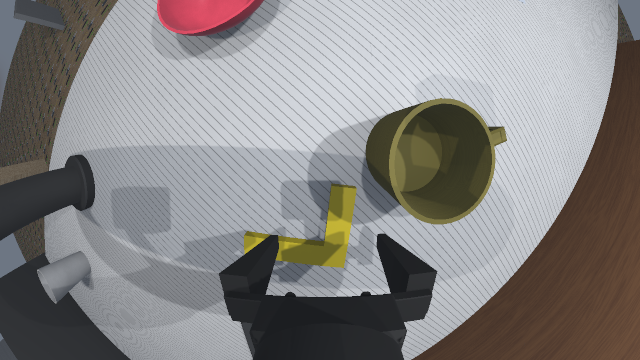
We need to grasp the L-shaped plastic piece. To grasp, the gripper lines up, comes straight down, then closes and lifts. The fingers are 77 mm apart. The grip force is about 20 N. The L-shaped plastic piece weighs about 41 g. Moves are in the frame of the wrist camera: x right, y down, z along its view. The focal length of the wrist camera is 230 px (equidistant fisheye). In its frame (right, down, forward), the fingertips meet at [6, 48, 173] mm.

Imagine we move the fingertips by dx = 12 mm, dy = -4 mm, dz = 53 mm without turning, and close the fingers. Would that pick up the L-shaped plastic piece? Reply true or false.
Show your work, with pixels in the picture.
Open fingertips: [299, 224] and [376, 222]
Their height above the table: 3 mm
Way in: clear.
The fingers overlap it by 9 mm from their tips.
Width at the pads: 25 mm
Once gripped, the pads press on it about 5° from head-on.
Weight: about 41 g
Center of mass: [310, 238], 32 mm horizontally from the middle of where it's gripped
The pads can hold that.
Answer: true

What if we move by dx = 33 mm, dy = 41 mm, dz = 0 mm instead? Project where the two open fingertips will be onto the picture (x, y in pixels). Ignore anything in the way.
[321, 288] and [411, 282]

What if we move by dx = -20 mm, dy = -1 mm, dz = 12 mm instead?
[258, 235] and [350, 236]

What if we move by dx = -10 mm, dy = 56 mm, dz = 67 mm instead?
[282, 272] and [351, 273]
